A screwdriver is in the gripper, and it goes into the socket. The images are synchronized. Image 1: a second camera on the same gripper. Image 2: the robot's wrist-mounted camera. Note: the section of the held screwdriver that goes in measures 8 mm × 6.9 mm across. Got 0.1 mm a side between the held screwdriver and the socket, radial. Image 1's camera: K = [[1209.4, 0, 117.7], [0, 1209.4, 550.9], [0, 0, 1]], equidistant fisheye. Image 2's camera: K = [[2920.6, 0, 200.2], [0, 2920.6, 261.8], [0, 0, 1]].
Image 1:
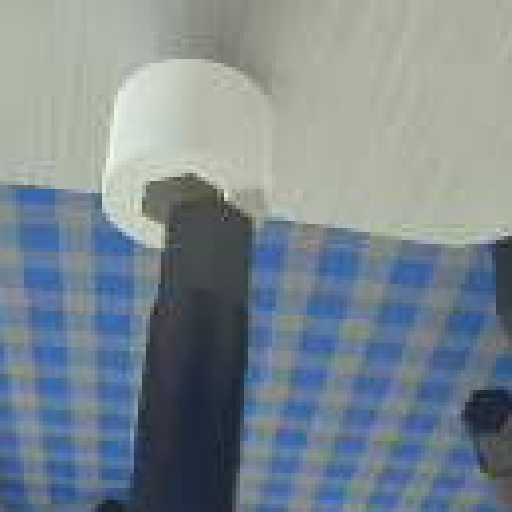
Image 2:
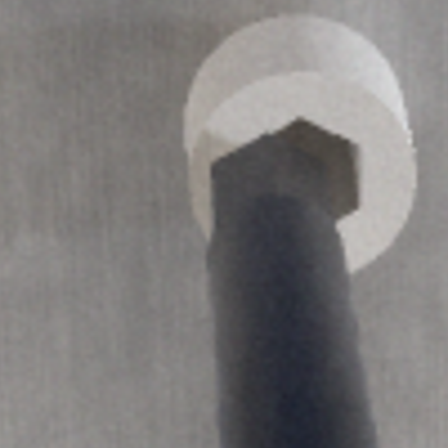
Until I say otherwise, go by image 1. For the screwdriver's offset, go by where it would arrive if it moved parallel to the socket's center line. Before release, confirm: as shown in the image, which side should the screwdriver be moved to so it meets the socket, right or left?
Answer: Left

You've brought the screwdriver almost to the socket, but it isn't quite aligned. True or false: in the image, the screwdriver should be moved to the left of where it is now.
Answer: True

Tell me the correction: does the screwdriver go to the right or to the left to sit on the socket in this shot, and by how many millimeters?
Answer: To the left, 2 millimeters
